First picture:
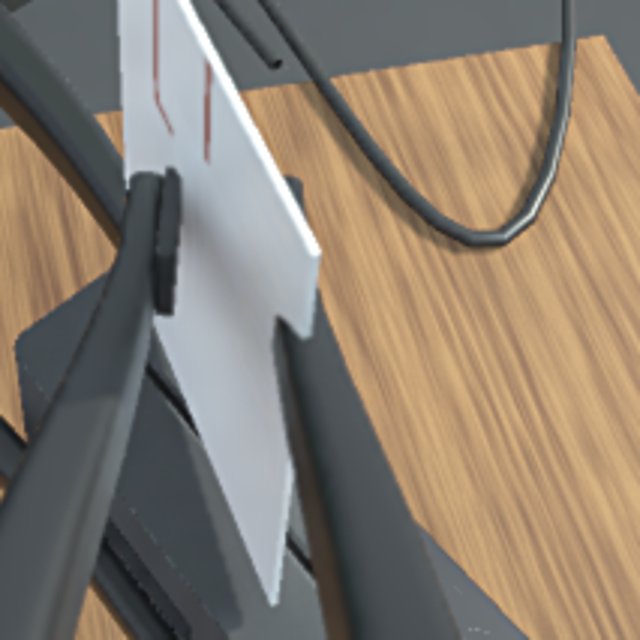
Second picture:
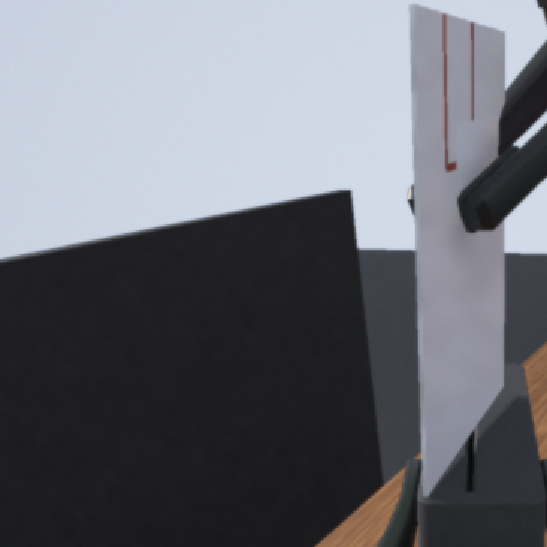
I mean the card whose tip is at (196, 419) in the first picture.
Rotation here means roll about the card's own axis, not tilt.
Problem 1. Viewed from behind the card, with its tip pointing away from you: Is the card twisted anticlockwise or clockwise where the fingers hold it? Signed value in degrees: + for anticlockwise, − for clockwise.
24
